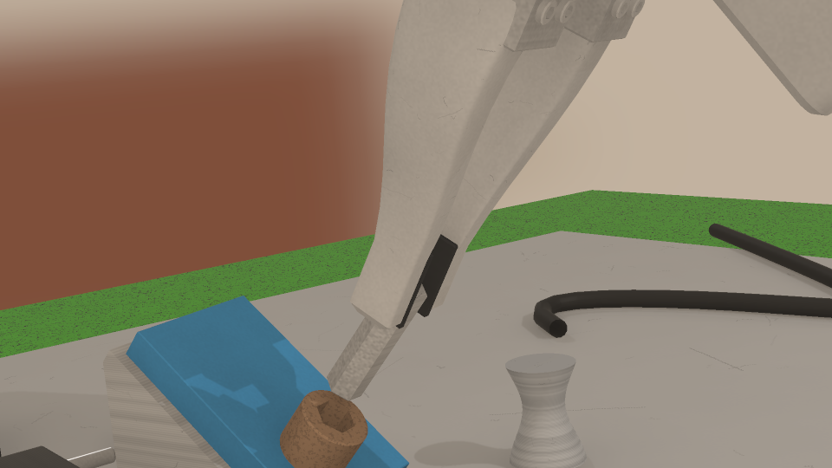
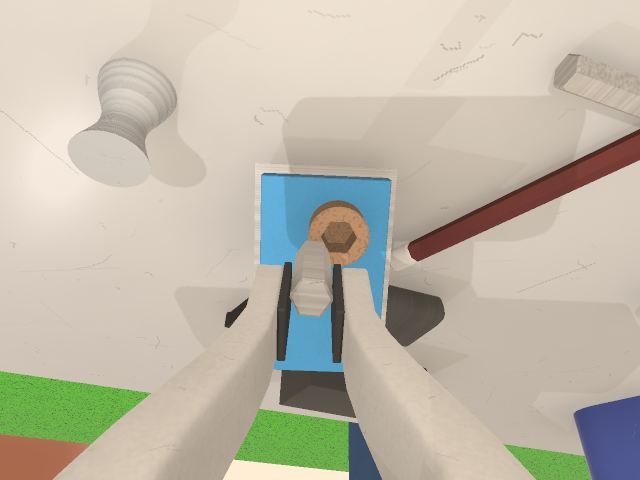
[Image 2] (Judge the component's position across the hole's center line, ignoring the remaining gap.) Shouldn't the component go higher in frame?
Yes

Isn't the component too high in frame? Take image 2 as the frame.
No

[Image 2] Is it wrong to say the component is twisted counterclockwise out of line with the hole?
Yes

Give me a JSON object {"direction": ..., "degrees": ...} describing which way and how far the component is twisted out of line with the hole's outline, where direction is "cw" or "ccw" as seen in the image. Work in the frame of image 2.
{"direction": "cw", "degrees": 3.6}

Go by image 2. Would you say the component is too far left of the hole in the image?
Yes

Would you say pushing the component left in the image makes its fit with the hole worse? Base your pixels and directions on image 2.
Yes
